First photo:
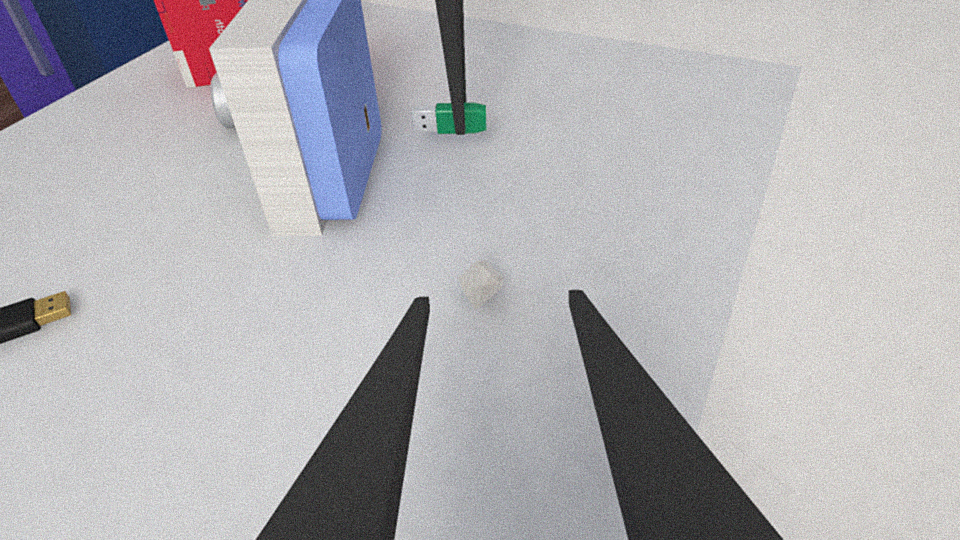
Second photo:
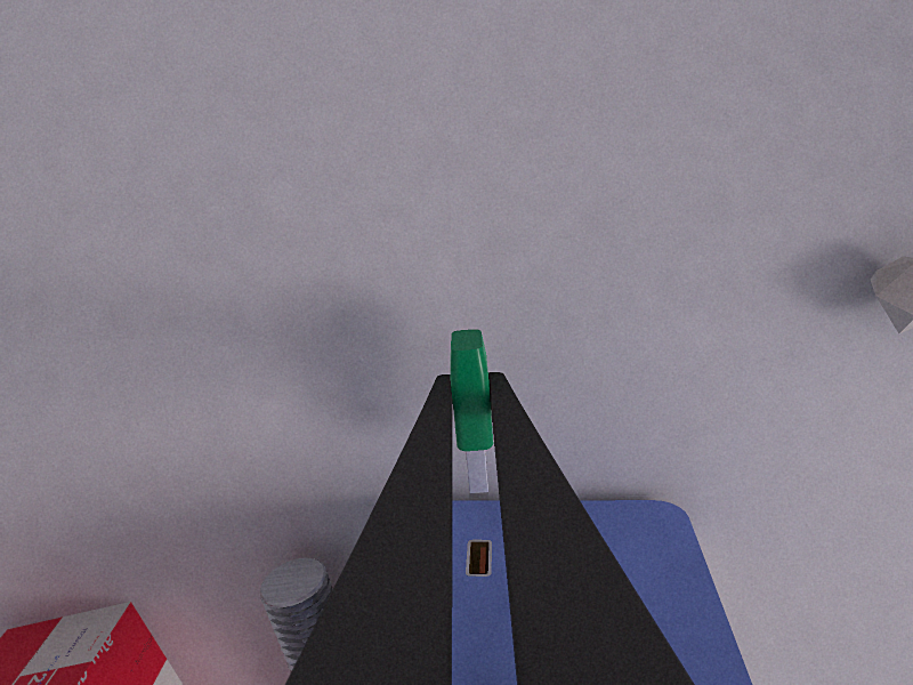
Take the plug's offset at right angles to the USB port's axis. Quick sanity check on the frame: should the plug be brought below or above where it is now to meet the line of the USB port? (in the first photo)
Above
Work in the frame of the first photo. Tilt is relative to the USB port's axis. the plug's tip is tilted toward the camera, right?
yes
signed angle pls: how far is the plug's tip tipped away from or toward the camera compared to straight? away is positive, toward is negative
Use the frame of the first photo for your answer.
-2°
